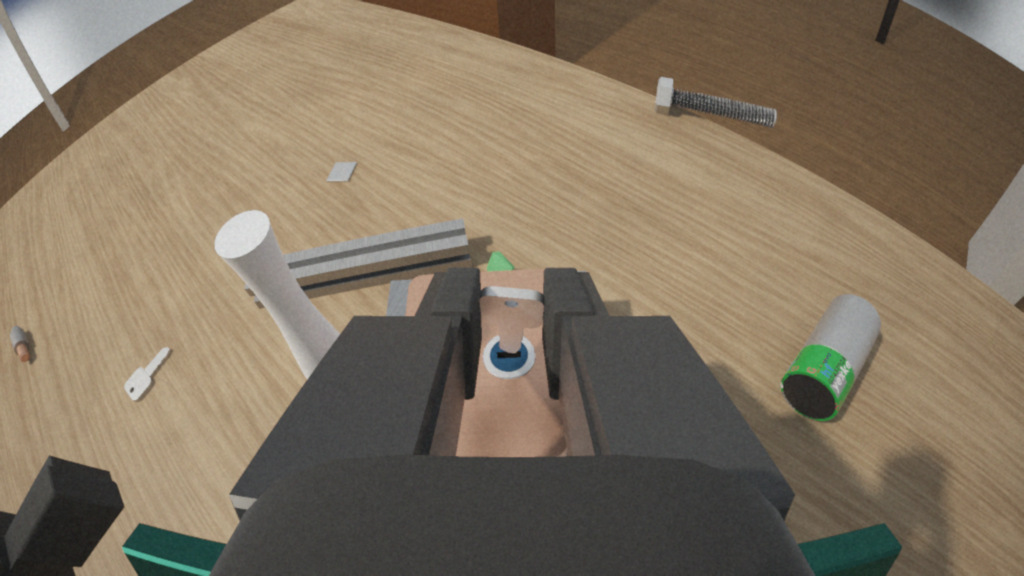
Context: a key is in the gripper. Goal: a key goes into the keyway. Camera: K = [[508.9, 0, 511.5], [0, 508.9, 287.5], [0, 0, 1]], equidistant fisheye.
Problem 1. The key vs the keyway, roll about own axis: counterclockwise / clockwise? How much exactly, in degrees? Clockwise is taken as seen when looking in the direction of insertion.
8° clockwise
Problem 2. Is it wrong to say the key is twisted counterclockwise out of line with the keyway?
Yes
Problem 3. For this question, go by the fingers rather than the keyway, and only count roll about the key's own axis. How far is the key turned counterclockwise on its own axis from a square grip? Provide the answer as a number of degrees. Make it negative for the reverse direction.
-6
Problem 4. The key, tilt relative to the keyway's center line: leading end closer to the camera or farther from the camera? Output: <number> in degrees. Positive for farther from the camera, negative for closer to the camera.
+6
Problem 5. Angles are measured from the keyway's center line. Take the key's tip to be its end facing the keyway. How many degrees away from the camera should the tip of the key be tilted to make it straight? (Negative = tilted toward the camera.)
-6°
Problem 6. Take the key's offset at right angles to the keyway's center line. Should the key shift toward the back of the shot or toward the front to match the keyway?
Toward the back
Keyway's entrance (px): (508, 354)
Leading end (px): (511, 350)
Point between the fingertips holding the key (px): (512, 305)
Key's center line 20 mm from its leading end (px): (511, 324)
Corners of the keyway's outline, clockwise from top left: (496, 352), (520, 350), (521, 357), (496, 358)
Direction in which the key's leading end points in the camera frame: [0.00, 0.50, 0.86]
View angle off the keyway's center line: 29°
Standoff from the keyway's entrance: 9 mm
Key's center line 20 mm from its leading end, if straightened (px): (508, 318)
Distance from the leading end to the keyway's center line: 3 mm
